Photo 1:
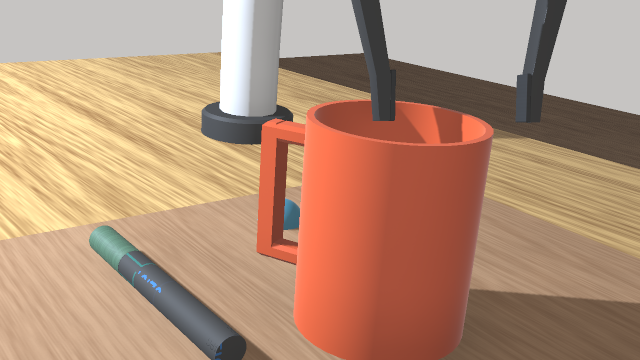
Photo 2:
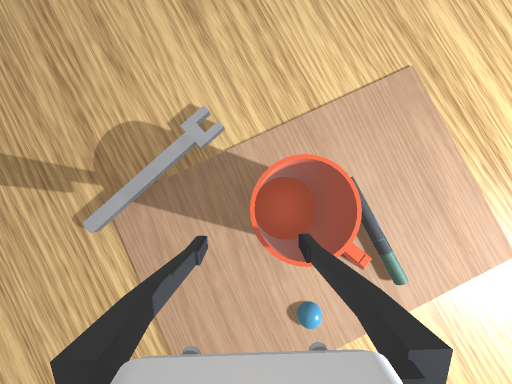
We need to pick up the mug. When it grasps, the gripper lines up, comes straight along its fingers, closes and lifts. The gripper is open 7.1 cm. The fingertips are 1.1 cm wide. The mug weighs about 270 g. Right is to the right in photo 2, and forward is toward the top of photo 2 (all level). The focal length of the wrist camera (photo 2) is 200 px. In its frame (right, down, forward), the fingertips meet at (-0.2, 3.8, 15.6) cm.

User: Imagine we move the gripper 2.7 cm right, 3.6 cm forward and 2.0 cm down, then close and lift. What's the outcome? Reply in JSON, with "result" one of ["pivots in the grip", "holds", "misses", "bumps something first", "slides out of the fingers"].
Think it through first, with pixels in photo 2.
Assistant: Open fingertips: (243, 197) and (322, 195)
Their height above the table: 7.7 cm
Way in: clear.
The fingers overlap it by 2.9 cm from their tips.
Width at the pads: 0.6 cm
Once gripped, the pads press on it head-on.
Weight: about 270 g
Center of mass: (295, 211)
The pads can hold that.
Answer: {"result": "holds"}
